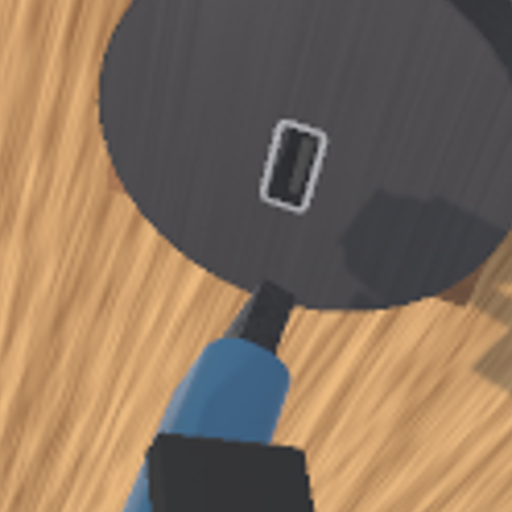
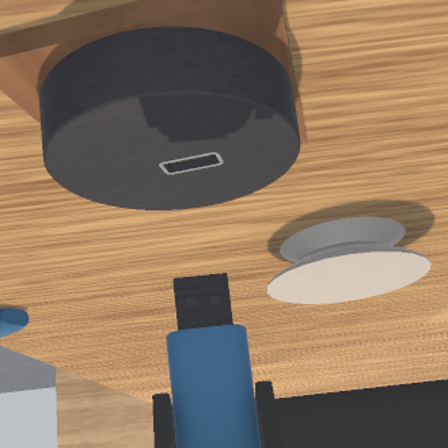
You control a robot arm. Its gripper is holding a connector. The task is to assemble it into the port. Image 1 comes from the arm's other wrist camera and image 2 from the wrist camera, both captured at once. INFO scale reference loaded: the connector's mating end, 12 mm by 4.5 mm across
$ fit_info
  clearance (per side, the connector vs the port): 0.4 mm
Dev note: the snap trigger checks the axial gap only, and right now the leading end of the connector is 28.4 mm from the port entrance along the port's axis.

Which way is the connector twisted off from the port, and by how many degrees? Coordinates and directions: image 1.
Clockwise, 14°
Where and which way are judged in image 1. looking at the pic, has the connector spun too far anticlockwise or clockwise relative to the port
clockwise
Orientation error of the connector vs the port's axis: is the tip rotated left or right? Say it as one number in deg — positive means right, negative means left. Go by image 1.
0
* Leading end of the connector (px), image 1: (259, 315)
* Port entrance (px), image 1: (292, 167)
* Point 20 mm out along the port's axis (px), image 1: (253, 262)
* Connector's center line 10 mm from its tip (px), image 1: (236, 375)
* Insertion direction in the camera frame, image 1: [0.25, -0.68, 0.69]
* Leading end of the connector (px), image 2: (200, 277)
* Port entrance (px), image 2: (191, 163)
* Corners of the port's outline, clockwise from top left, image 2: (162, 164), (214, 153), (220, 163), (169, 173)
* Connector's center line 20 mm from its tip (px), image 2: (210, 366)
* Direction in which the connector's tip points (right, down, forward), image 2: [-0.12, -0.98, 0.15]
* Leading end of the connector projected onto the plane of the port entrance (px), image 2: (187, 158)
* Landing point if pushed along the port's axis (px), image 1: (314, 173)
